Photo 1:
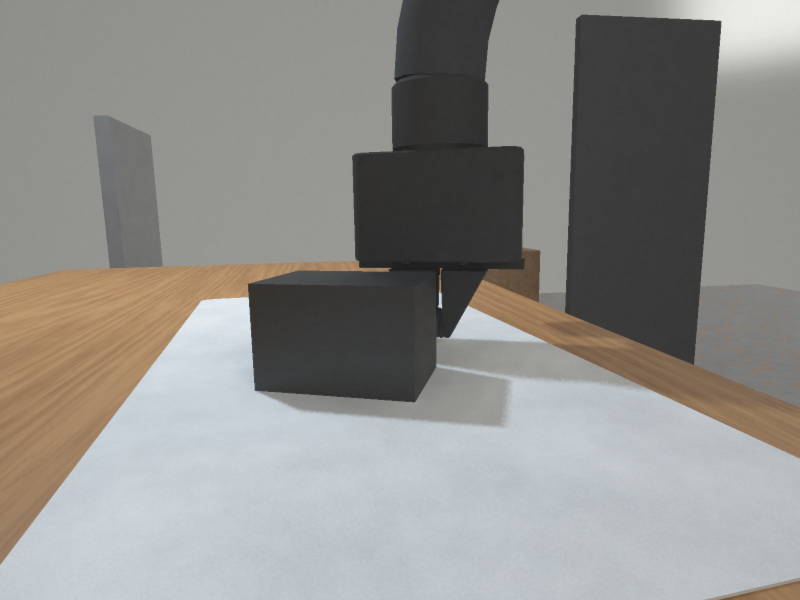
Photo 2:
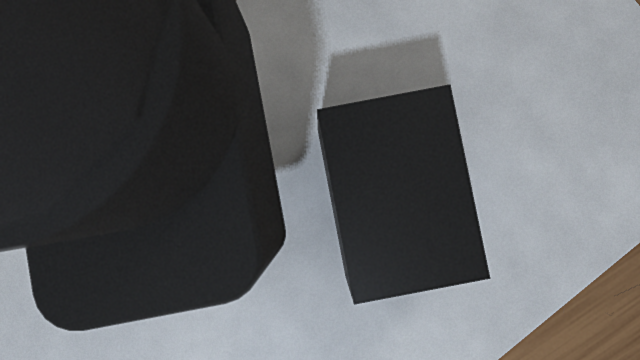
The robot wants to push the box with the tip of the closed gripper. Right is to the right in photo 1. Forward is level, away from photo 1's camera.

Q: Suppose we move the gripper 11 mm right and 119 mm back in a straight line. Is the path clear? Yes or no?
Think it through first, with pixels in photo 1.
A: Path of the gripper's tip: (440, 336) to (489, 402)
Height above the table: 6 mm to 6 mm
After 33 mm, a finger hits the box at (398, 276).
Answer: No
